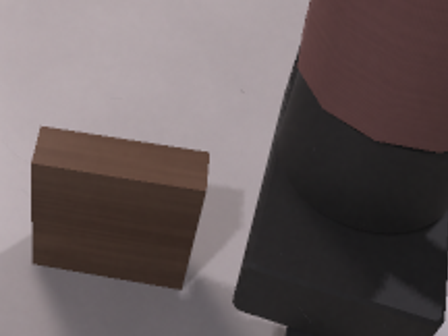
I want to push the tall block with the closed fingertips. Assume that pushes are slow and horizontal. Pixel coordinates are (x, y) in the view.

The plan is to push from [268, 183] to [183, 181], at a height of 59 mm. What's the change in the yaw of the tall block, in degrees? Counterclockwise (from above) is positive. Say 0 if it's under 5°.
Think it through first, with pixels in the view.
In the view, it goes mostly left.
The center of mass is at [114, 212]. Projected to the push's height, it's at [118, 179].
The push's line passes through the center of mass.
Pushing left, through the center of mass, slides it with almost no turn.
Answer: 0
